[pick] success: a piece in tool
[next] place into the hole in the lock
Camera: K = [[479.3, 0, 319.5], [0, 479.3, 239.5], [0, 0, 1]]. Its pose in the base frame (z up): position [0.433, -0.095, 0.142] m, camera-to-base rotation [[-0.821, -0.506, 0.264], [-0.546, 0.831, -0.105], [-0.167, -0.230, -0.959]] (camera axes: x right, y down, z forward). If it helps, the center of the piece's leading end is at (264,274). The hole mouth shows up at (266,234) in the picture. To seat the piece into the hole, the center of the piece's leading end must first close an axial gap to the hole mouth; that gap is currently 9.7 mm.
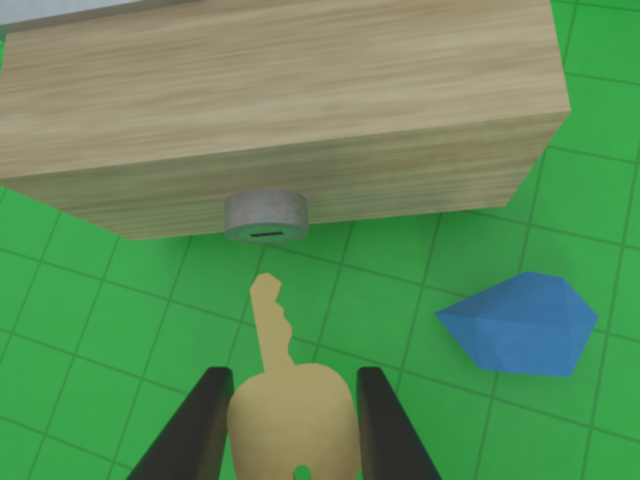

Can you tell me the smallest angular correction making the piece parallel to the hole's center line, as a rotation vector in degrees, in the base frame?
[0, 0, -10]
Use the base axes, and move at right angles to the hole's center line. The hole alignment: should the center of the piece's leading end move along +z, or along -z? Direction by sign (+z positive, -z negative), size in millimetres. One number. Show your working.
Move right ≈ 0.9 mm, along [-0.78, -0.57, -0.27]
Move farther from the camera ≈ -1.0 mm, along [0.22, 0.16, -0.96]
z: 0.9 × -0.27 + -1.0 × -0.96 = 0.7 mm
Answer: +0.7
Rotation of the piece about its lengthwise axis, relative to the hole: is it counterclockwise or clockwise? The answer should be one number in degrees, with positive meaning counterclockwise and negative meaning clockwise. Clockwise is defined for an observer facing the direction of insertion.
-10
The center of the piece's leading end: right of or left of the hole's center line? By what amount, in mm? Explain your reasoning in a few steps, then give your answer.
Leading end at (264,274), hole at (266,234)
Gap along the axis ≈ 9.7 mm
Pushed straight in, it lands at (263,235)
Its miss has a component of 3.7 px left
Scale that way ≈ 4.17 px/mm
Offset = 3.7 / 4.17 = 0.9 mm
Answer: left, 0.9 mm
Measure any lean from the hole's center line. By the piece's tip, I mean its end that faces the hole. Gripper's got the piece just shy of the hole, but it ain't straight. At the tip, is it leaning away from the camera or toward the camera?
Away
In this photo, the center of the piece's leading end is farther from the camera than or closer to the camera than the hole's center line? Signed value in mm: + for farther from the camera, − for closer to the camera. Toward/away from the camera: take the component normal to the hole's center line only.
+1.0
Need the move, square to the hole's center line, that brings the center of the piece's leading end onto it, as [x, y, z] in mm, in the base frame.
[-0.9, -0.7, 0.7]
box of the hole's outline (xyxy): [248, 231, 284, 237]
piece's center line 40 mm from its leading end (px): (298,453)
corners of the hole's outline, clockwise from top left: (248,234), (281,231), (284,234), (252,237)
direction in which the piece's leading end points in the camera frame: [-0.22, -0.94, 0.27]
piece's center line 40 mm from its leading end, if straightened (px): (267,456)
